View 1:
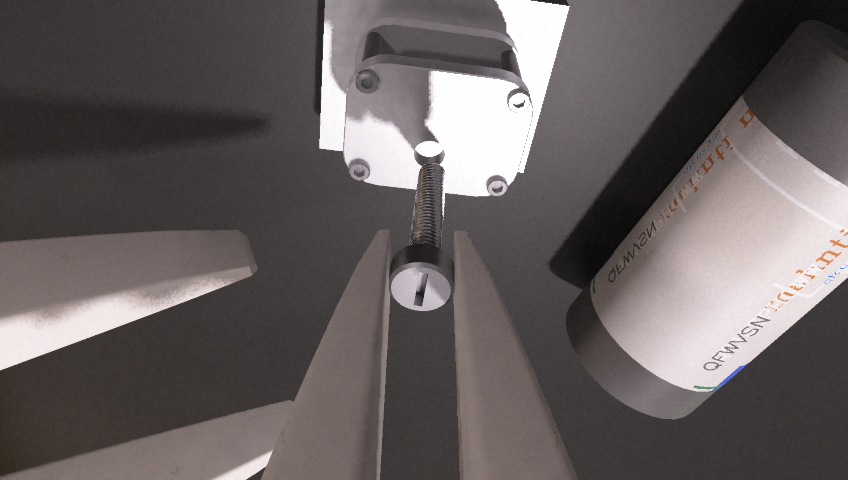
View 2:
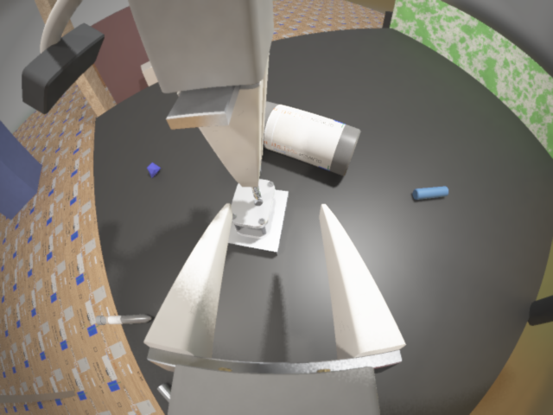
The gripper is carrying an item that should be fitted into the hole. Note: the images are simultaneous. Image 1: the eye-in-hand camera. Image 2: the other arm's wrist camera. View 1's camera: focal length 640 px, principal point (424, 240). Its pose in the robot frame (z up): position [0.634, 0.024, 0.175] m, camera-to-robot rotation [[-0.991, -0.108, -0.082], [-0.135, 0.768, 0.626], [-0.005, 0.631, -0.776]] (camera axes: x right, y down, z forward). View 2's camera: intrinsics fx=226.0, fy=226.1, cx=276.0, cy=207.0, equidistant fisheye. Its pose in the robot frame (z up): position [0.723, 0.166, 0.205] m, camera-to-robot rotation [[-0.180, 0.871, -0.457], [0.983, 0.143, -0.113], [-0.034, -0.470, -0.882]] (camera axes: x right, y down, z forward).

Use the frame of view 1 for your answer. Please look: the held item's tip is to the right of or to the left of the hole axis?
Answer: right
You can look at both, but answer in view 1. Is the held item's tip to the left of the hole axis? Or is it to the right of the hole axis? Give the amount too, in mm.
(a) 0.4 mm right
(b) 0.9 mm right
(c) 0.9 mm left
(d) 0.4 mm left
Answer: b
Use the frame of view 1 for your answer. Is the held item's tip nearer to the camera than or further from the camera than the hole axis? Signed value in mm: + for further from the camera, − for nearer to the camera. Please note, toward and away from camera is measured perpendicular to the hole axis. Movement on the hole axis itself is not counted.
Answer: +0.4
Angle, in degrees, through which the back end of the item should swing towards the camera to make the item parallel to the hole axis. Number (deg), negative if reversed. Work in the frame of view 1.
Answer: 0
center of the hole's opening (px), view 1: (429, 154)
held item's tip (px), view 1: (432, 173)
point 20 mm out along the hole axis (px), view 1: (429, 193)
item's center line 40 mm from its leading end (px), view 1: (423, 267)
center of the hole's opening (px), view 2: (258, 202)
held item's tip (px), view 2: (257, 196)
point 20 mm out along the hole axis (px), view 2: (256, 191)
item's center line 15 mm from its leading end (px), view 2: (256, 188)
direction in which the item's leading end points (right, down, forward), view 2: [0.04, 0.41, 0.91]
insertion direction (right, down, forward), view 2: [0.03, 0.47, 0.88]
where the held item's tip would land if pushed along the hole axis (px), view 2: (258, 201)
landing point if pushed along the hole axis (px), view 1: (432, 155)
